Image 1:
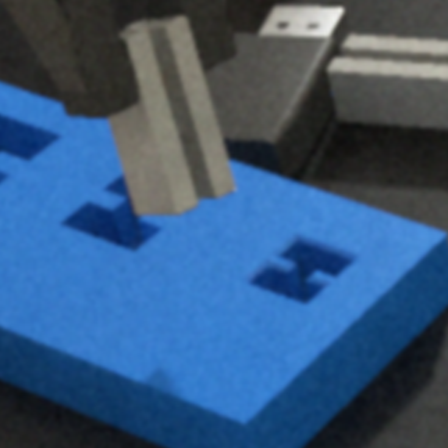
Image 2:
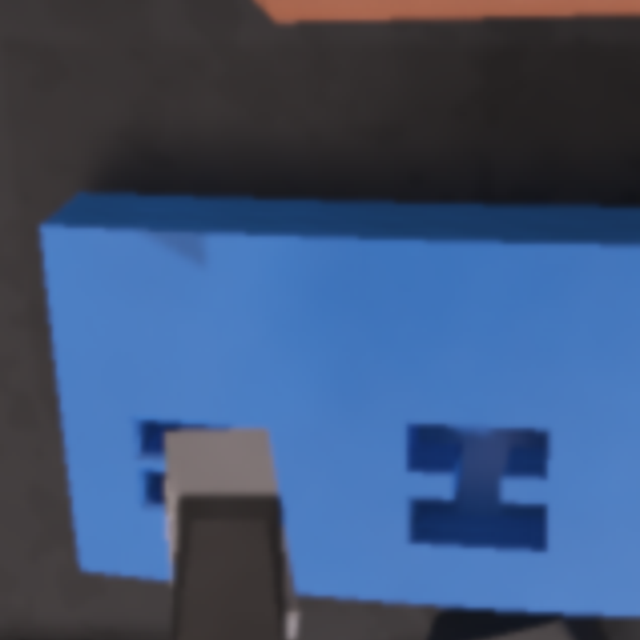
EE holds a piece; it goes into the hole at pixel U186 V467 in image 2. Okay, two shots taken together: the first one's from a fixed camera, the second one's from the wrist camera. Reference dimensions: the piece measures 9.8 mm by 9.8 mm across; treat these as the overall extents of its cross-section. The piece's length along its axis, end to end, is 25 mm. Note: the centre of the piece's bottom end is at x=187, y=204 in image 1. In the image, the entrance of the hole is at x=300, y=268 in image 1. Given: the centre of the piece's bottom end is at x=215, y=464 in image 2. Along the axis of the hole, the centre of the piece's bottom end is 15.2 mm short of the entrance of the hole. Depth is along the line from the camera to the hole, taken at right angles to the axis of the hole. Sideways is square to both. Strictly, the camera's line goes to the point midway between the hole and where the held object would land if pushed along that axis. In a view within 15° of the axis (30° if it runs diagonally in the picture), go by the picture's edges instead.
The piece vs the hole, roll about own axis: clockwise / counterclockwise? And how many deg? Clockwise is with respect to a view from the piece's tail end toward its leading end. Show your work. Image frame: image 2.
Across its leading end, its midline runs from x=164, y=467 to x=265, y=462
Matched to the hole, that would run from x=164, y=471 to x=265, y=458
So it's rolled about 6° clockwise
So: clockwise, 6°
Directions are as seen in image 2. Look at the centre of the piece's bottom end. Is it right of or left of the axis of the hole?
right
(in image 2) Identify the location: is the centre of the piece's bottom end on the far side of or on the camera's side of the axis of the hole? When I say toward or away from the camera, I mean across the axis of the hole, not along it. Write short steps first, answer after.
Image 2: leading end at x=215, y=464, hole at x=186, y=467
Image 1: leading end at x=187, y=204, hole at x=300, y=268
Let g be the gap along the axis, d the offset away from image 2's camera, and s the offset to the right in image 2
s ≈ 2.3 mm
In image 2 it looks -1.8 mm out along the axis: 0.56 g + 0.83 d - 0.01 s = -1.8
In image 1 it looks 12.2 mm out along the axis: 0.79 g + 0.1 d + 0.6 s = 12.2
Solving: g = 15.3 mm, d = -12.4 mm
So: camera's side
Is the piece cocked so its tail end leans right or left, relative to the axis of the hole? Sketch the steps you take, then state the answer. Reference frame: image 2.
Leading end at x=215, y=464
10 mm back along its center line: x=224, y=535
If it were straight, that would be at x=183, y=515
The difference has a component of 45.9 px right
At about 10.84 px/mm, that's 45.9 / 10.84 = 4.2 mm
Its tail end leans asin(4.2 / 10) = 25° that way, so its leading end points left
So: right
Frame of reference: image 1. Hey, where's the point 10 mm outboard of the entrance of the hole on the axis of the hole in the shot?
x=287, y=212
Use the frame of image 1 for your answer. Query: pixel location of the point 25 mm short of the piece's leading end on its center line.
x=135, y=28
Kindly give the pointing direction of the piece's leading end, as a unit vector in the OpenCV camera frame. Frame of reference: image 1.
[0.24, 0.96, 0.14]
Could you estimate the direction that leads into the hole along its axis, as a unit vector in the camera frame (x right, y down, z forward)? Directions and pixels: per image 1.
[0.08, 0.85, 0.53]
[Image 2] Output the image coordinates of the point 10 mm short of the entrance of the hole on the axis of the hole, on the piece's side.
x=156, y=512
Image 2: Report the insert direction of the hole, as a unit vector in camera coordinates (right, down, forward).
[0.28, -0.21, 0.93]
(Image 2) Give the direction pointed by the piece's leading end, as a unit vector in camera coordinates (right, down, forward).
[-0.09, -0.43, 0.90]
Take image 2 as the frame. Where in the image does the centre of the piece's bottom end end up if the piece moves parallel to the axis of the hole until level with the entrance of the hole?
x=257, y=398
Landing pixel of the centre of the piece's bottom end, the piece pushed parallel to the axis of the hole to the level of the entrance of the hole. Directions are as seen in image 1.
x=209, y=290
